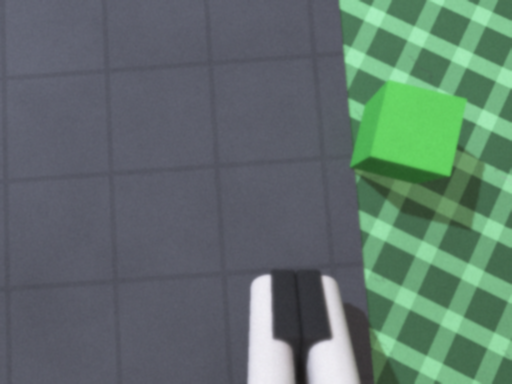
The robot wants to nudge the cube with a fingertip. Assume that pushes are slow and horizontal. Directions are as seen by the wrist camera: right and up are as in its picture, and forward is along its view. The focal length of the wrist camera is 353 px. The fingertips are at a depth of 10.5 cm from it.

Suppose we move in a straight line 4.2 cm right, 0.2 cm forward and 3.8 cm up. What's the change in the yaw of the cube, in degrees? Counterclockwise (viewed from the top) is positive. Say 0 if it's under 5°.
24
